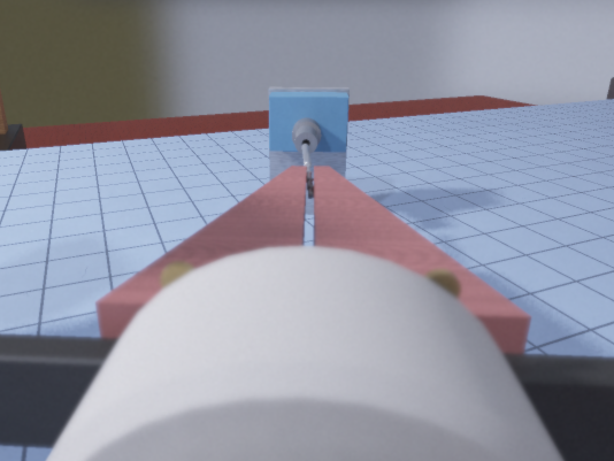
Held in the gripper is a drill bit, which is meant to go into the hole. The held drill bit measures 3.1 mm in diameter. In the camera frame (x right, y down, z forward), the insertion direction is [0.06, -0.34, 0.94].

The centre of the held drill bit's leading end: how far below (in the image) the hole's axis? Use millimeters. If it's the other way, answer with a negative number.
-0.4
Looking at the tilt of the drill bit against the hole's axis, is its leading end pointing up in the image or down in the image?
Up
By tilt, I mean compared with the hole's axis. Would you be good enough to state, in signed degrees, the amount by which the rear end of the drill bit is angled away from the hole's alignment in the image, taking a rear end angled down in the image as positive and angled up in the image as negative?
+2°
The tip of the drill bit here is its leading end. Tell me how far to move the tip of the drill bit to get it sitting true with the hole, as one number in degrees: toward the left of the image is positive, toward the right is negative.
-3°
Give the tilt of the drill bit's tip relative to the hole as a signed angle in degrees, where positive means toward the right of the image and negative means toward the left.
-3°
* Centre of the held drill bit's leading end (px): (305, 146)
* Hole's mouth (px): (306, 143)
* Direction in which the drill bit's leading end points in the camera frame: [0.00, -0.38, 0.92]
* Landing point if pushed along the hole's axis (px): (305, 142)
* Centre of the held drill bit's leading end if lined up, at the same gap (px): (305, 147)
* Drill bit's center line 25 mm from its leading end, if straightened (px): (304, 162)
